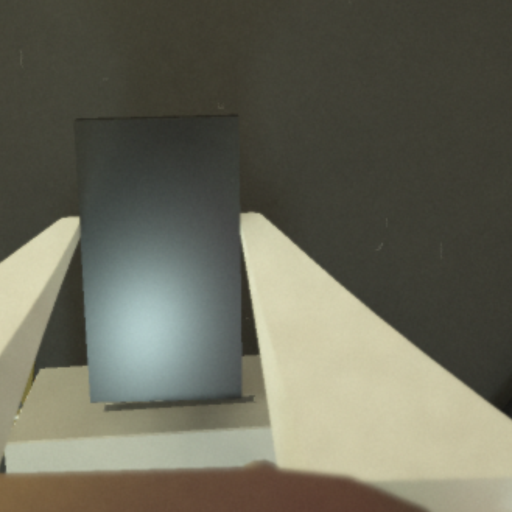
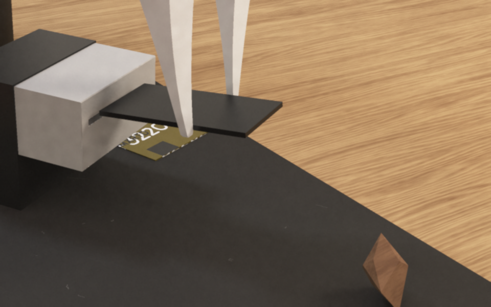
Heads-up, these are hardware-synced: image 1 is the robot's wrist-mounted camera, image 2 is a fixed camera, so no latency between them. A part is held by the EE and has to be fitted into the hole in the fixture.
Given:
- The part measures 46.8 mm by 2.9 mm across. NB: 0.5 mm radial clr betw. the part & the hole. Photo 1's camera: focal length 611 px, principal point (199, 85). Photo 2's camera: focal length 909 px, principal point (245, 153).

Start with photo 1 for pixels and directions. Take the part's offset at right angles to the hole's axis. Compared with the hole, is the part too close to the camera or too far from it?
Too close

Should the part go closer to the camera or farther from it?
Farther

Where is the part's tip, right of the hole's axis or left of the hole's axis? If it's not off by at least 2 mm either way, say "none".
left

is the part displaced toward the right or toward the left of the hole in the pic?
toward the left

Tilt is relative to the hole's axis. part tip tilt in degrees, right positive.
-2

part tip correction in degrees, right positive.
2

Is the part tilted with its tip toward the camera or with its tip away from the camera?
It's tilted 6° with its tip away from the camera.

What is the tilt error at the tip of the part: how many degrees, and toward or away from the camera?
6° away from the camera
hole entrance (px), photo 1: (179, 402)
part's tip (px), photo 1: (166, 398)
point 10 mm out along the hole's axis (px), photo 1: (177, 372)
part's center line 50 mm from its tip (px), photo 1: (161, 246)
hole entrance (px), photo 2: (111, 107)
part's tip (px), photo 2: (122, 98)
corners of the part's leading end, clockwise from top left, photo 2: (98, 110), (144, 83), (144, 87), (99, 115)
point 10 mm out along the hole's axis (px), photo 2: (126, 111)
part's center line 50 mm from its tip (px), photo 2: (199, 109)
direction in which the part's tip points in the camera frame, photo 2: [-0.90, -0.15, 0.41]
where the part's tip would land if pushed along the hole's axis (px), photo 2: (114, 97)
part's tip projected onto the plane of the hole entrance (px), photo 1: (167, 413)
